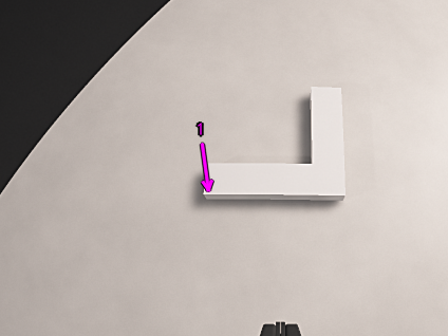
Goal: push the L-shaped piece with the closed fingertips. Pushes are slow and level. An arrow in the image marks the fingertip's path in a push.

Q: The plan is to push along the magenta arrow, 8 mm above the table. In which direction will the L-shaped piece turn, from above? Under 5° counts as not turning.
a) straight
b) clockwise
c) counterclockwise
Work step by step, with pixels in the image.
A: The push goes from (202, 144) to (208, 189).
In the image, it goes mostly down.
The center of mass is at (295, 159).
The push's line passes left of the center of mass.
Pushing down, left of the center of mass, turns it counterclockwise.
Answer: c
